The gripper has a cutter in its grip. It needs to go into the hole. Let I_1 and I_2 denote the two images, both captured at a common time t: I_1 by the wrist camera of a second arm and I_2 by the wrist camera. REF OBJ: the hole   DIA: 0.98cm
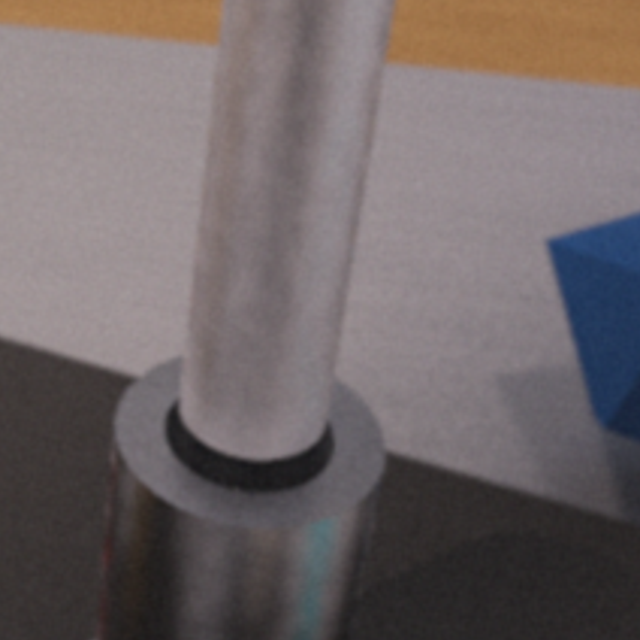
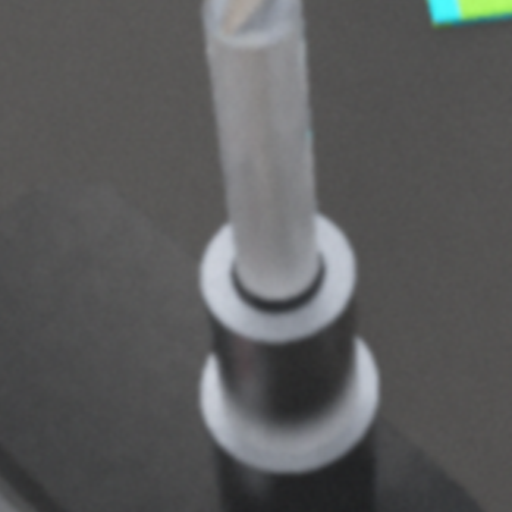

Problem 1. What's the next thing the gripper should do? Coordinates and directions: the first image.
It's lined up and straight, so slide it straight in.
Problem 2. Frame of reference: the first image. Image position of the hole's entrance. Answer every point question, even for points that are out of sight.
(248, 434)
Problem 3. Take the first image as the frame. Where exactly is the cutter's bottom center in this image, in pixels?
(250, 420)
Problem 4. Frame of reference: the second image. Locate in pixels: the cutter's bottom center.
(277, 265)
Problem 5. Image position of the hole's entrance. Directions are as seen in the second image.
(278, 271)
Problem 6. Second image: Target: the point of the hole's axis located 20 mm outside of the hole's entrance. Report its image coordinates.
(267, 162)
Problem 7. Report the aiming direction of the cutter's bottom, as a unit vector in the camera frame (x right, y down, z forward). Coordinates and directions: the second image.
[0.01, 0.65, 0.76]
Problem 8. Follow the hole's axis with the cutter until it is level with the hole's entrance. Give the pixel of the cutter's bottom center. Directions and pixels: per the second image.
(278, 271)
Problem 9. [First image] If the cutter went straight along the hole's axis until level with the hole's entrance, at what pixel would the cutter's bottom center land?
(248, 435)
